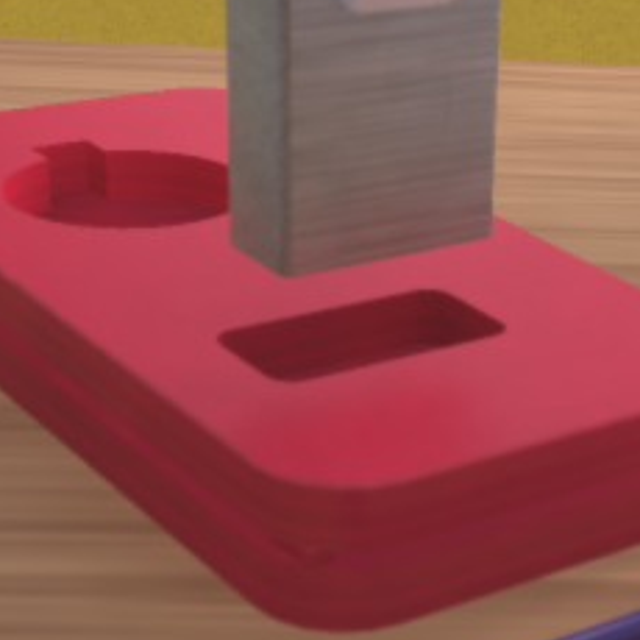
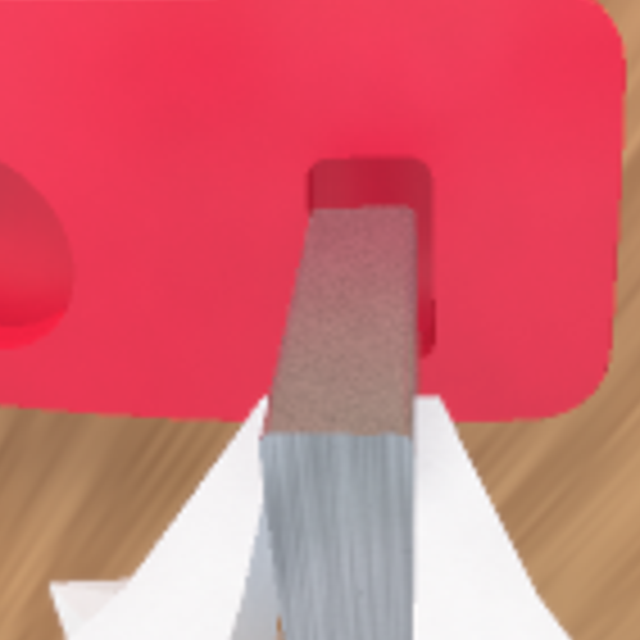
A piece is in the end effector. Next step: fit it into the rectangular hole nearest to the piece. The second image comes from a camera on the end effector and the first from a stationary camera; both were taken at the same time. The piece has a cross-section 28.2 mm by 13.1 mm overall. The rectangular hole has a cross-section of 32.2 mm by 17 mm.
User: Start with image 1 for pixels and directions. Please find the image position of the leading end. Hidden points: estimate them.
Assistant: (363,239)
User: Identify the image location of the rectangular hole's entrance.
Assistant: (363,332)
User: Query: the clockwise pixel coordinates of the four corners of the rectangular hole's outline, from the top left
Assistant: (205,334), (436,285), (517,331), (280,386)
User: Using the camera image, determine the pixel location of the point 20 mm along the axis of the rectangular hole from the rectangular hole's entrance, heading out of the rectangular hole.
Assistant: (365,169)
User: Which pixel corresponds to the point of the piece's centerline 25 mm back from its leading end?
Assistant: (365,24)
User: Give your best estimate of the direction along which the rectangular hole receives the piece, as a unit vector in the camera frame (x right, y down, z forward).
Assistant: [-0.07, 0.90, 0.43]
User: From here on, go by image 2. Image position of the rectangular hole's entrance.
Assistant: (372,264)
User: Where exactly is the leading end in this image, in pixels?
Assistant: (367,306)
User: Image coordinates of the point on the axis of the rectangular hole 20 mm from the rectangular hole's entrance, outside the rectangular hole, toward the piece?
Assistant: (365,339)
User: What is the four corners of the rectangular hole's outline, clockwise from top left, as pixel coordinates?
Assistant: (304,158), (432,156), (435,360), (317,361)
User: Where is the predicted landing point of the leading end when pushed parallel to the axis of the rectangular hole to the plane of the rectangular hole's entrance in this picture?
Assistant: (371,265)
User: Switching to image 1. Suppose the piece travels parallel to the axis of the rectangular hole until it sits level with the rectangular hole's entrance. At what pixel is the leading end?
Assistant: (362,332)
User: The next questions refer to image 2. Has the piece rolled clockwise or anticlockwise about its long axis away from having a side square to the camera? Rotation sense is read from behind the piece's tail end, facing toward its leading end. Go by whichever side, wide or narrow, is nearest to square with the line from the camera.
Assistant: anticlockwise
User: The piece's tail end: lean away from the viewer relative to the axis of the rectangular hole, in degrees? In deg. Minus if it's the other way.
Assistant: 0
